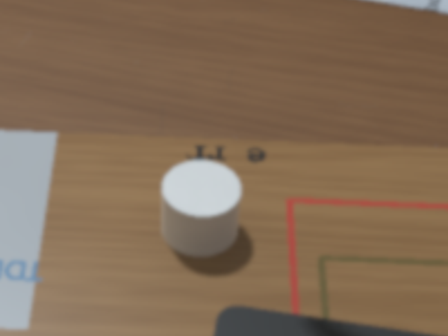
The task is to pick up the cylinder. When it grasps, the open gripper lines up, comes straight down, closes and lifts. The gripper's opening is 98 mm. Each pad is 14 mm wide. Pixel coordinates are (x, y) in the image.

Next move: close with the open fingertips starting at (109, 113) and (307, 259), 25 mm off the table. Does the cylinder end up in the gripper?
No.
